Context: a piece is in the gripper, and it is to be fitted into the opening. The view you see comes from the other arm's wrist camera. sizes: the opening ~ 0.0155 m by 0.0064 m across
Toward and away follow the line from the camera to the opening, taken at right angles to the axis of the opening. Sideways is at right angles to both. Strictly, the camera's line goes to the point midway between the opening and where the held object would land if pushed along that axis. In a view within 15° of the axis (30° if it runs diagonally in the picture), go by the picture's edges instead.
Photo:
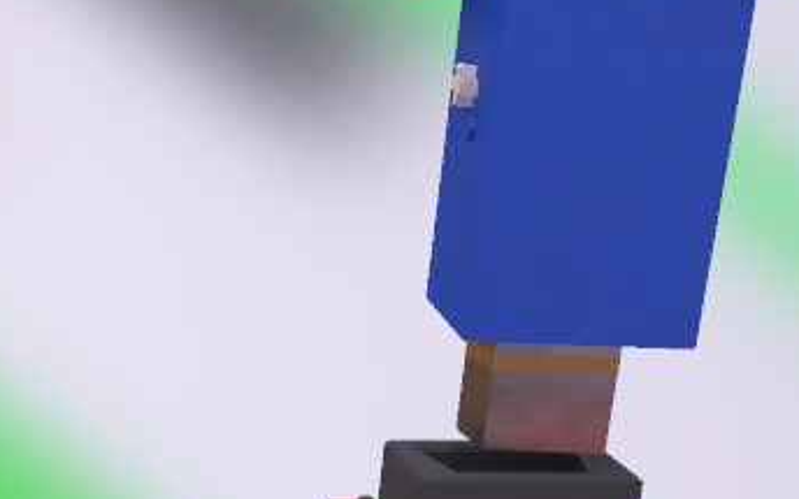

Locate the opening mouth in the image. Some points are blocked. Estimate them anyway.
[510, 457]
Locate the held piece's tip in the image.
[535, 443]
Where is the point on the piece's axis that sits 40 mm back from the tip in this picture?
[598, 11]
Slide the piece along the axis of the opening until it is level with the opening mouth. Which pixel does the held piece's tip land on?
[534, 456]
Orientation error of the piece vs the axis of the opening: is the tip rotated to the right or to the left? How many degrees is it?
0°
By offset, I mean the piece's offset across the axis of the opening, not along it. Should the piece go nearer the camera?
Yes
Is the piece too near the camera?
No
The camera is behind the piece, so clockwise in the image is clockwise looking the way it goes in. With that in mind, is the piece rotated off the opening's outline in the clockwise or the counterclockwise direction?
It's rotated off in the clockwise direction.
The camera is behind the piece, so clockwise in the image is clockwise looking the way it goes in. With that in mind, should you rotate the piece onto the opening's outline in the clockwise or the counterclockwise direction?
Rotate it in the counterclockwise direction.
